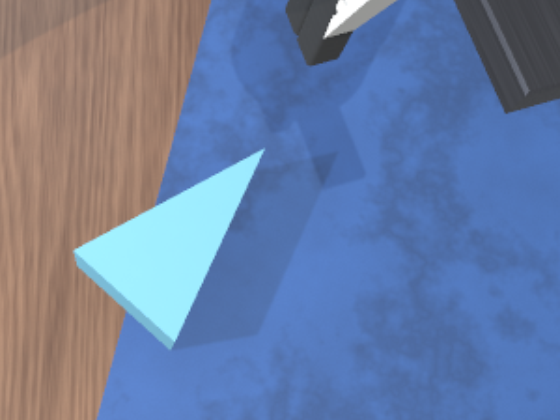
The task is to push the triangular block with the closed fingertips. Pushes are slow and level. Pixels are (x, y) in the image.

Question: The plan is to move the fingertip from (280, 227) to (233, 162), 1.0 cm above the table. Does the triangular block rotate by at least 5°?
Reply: Yes.
